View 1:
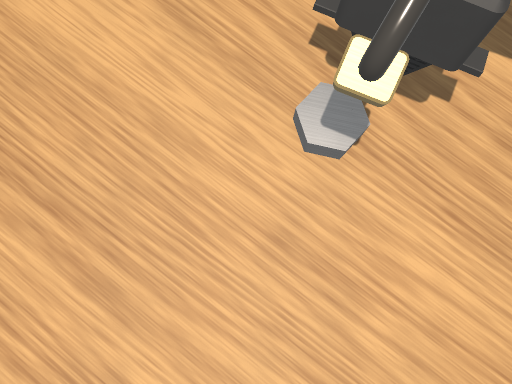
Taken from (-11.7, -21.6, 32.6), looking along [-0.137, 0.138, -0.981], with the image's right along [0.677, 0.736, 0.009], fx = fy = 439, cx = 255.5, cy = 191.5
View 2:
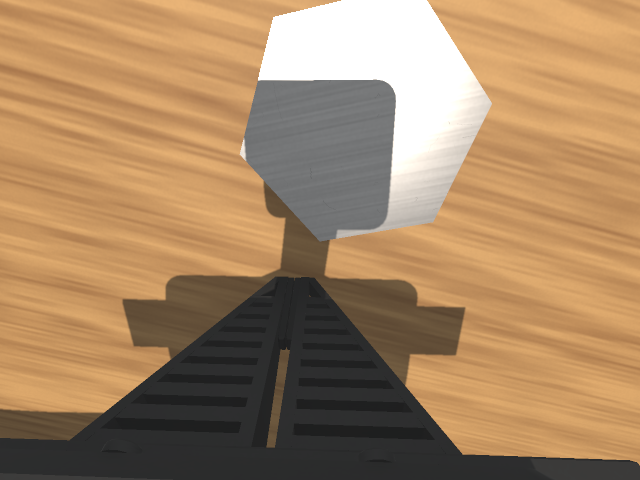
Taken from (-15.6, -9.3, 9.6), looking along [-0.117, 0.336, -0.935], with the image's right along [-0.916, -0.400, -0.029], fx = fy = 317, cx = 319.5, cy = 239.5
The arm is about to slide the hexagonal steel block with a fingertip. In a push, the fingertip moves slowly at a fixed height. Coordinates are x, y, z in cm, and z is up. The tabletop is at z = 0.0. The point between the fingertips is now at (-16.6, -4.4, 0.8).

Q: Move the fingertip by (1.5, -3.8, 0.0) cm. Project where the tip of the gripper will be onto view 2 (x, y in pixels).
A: (296, 148)

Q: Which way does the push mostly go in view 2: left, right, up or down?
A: up

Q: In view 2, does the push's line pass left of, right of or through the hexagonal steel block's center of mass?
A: Left of it

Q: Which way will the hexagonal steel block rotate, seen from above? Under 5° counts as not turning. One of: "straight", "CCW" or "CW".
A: CW
